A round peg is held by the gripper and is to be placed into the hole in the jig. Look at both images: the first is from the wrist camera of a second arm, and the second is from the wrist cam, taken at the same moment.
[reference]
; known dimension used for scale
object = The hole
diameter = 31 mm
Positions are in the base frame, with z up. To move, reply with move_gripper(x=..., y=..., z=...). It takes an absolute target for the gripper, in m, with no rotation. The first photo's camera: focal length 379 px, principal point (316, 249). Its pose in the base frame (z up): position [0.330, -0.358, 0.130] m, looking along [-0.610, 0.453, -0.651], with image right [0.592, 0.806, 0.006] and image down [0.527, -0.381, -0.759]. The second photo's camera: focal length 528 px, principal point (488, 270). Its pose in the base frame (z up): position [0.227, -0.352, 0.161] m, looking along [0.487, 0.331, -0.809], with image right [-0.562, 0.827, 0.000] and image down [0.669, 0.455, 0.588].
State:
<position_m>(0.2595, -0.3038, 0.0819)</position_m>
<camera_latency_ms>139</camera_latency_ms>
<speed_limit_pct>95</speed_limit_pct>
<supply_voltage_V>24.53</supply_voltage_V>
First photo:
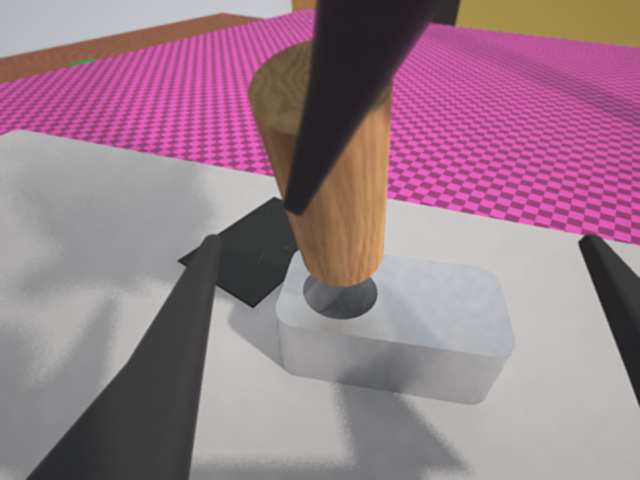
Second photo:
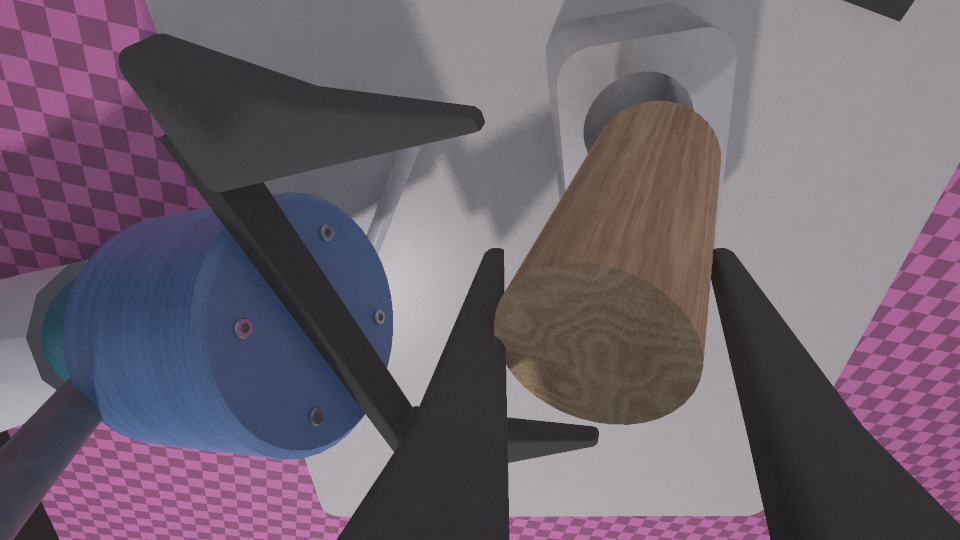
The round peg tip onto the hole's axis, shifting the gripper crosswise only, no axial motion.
move_gripper(x=0.2588, y=-0.3027, z=0.0819)

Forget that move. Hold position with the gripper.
move_gripper(x=0.2595, y=-0.3038, z=0.0819)
